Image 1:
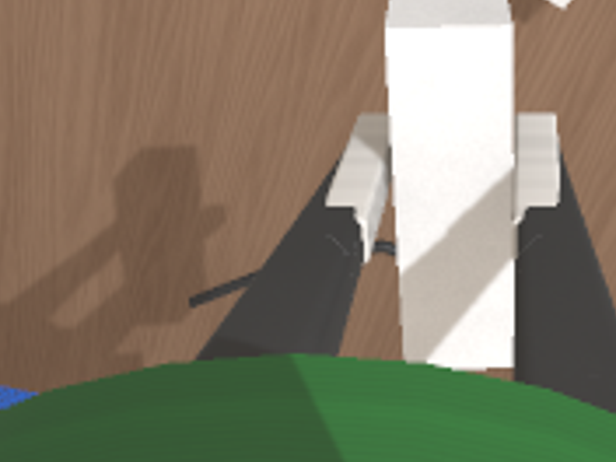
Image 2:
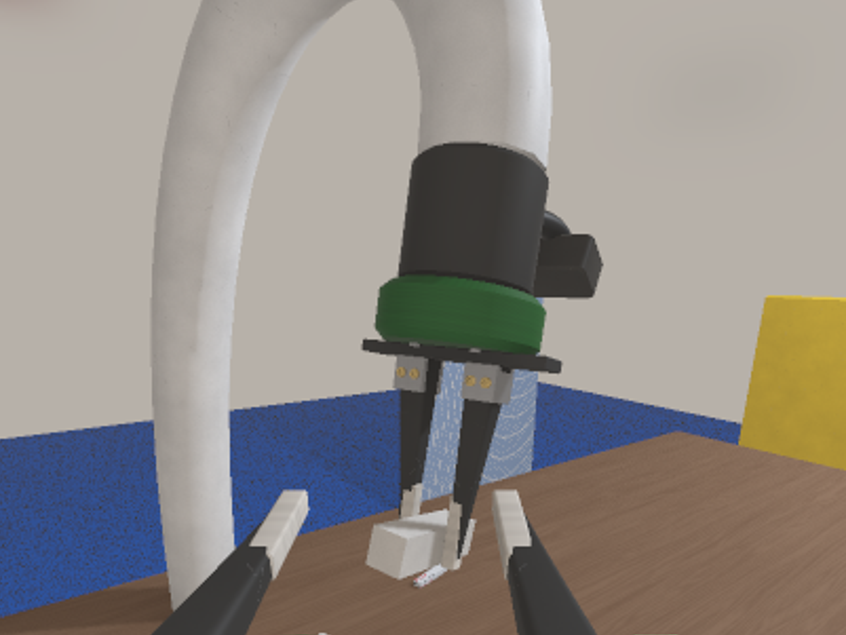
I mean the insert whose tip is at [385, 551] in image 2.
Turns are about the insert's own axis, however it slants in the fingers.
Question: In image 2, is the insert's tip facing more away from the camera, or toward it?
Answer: toward
